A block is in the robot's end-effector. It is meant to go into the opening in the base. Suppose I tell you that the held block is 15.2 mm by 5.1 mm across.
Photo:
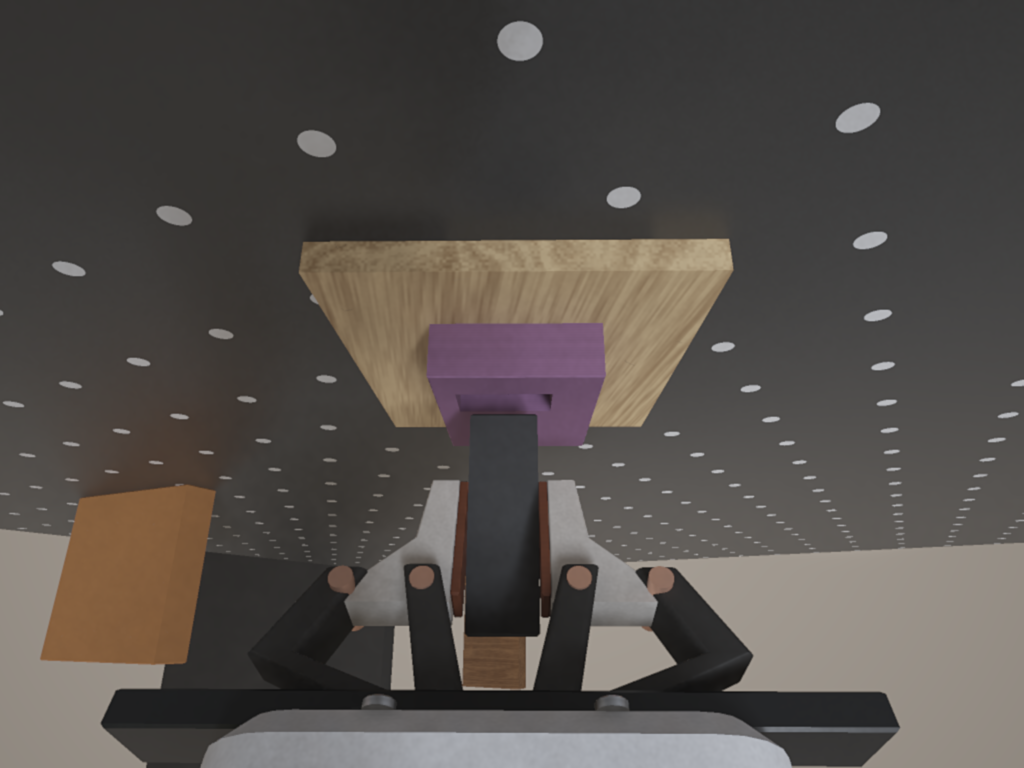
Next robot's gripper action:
It's lined up and straight, so push it straight in.

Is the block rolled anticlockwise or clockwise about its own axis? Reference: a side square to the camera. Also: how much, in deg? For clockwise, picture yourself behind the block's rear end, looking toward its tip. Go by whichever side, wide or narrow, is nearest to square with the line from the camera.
Anticlockwise, 2°
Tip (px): [504, 416]
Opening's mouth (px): [504, 403]
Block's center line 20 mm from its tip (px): [503, 503]
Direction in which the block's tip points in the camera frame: [0.00, -0.93, 0.36]
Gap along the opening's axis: 4.0 mm
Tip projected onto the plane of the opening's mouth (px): [504, 400]
